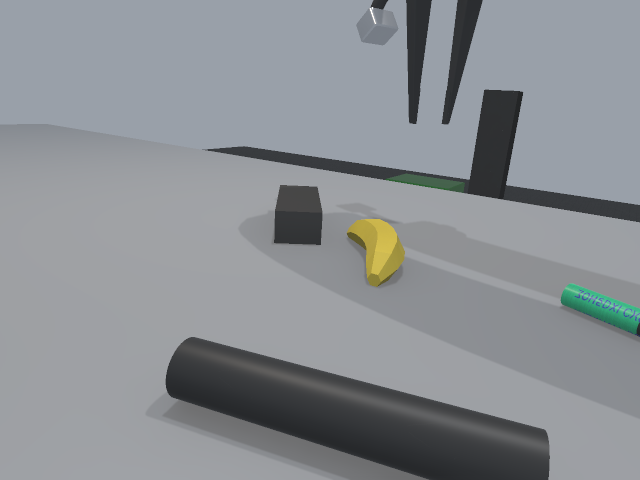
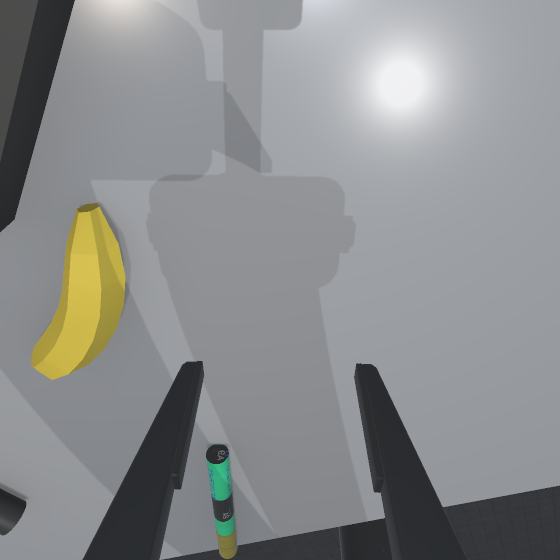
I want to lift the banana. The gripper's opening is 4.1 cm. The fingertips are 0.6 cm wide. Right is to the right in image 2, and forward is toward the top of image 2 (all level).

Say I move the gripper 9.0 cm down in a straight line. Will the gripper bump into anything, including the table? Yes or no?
No
